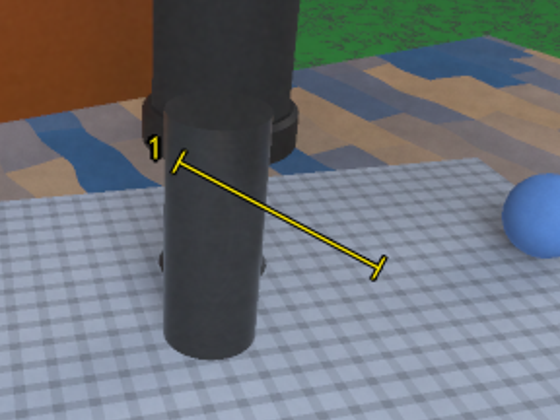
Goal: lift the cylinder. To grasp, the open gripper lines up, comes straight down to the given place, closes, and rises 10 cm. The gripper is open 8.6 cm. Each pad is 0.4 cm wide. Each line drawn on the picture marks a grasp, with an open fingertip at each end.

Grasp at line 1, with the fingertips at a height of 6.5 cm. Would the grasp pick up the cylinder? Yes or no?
No
